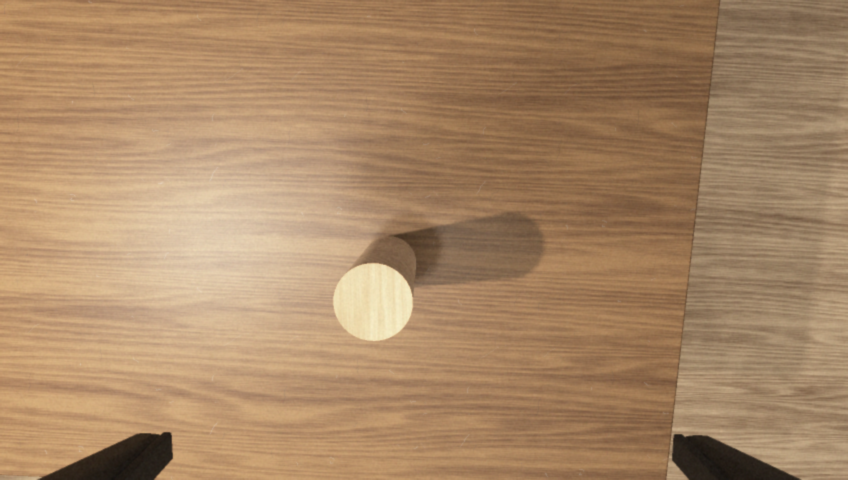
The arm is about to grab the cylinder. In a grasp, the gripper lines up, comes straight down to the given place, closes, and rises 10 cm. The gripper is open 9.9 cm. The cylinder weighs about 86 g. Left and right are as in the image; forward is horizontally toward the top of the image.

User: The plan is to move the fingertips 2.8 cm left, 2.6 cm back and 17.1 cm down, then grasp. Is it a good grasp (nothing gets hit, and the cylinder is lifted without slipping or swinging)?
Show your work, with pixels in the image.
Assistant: Open fingertips: (279, 325) and (463, 326)
Their height above the table: 9.9 cm
Way in: clear.
The fingers overlap it by 2.0 cm from their tips.
They meet a corner or a slope.
That's too steep for friction to hold.
Answer: No.

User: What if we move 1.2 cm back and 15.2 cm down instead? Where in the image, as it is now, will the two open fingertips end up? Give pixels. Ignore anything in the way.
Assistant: (323, 310) and (522, 311)

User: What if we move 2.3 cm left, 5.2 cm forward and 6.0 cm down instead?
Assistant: (184, 181) and (511, 183)

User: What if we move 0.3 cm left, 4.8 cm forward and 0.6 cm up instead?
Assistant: (124, 203) and (689, 205)
